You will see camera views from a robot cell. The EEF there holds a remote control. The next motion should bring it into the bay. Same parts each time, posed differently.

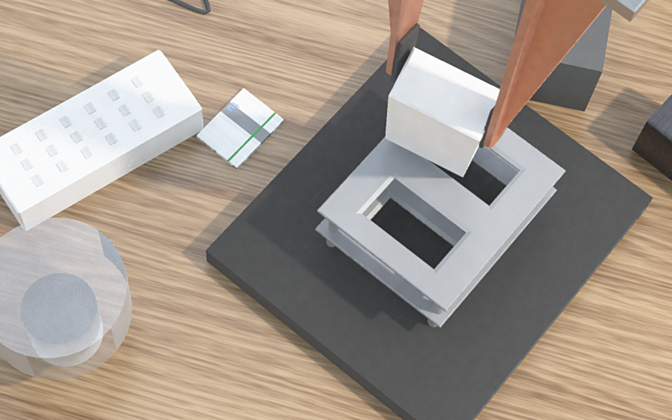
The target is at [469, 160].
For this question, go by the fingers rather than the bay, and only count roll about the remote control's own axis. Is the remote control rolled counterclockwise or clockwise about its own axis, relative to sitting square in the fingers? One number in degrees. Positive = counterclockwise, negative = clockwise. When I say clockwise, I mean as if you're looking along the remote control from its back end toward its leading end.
12
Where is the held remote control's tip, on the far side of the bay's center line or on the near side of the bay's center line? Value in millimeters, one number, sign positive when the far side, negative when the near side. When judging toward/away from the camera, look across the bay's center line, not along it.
2

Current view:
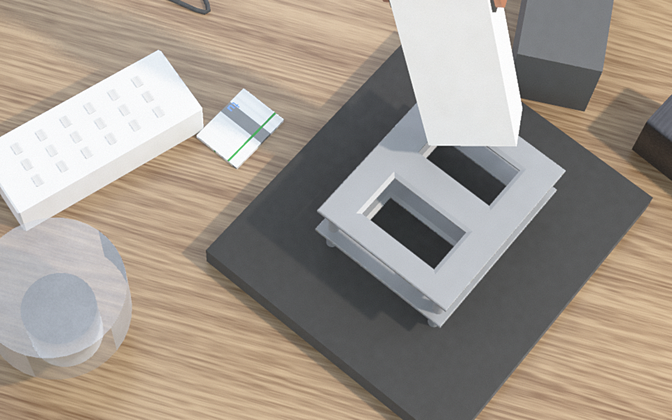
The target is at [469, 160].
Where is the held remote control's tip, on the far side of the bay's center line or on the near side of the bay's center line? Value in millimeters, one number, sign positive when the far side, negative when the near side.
5
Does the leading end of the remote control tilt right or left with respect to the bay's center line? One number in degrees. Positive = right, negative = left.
19

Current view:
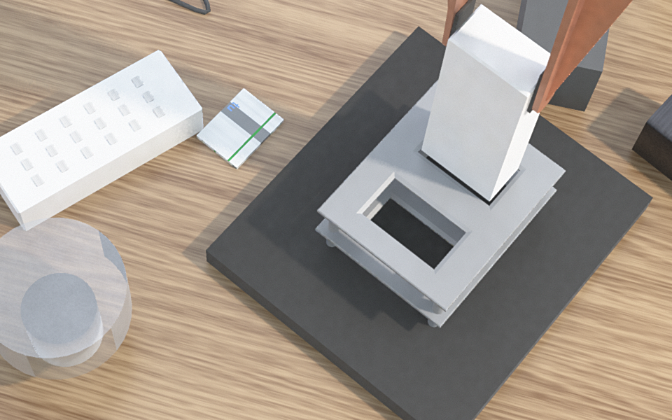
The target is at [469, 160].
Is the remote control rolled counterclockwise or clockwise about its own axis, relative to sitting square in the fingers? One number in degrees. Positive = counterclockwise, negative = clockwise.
0
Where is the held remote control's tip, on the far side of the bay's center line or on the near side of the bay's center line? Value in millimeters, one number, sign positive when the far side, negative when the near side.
0
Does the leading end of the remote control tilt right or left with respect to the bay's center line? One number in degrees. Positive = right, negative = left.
0

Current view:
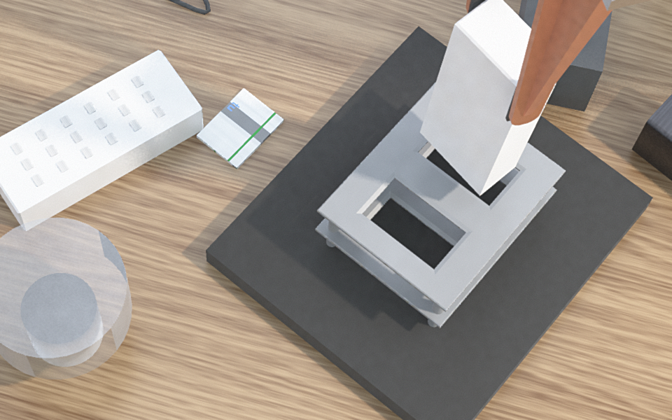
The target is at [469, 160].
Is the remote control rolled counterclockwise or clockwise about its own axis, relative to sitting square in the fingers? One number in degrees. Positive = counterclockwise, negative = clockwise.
24
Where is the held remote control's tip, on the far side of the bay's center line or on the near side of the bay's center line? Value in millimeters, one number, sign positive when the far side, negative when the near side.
-5
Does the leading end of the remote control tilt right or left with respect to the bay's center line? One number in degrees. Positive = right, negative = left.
-2

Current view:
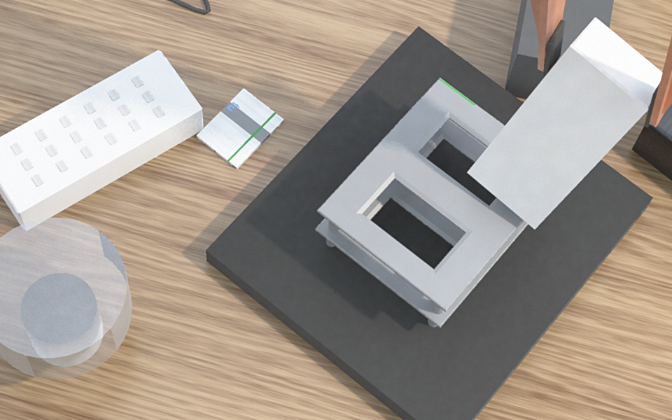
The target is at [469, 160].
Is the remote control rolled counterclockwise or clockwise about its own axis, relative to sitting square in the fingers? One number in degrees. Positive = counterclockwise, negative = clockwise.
-4
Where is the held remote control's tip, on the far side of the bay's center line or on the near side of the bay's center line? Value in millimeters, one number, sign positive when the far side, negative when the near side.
-8
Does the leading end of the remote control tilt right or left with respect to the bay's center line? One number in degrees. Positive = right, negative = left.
-13
